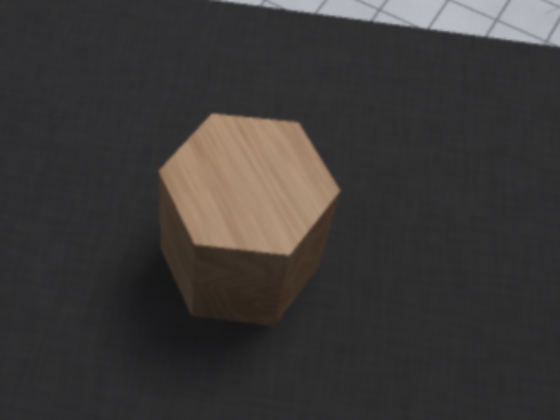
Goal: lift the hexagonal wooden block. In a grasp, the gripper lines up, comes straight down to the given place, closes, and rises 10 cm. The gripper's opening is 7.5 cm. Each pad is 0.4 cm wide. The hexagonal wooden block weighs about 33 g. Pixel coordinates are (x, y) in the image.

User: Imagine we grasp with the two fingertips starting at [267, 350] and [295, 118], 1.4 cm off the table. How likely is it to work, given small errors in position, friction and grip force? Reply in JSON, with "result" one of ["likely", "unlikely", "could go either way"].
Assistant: {"result": "could go either way"}
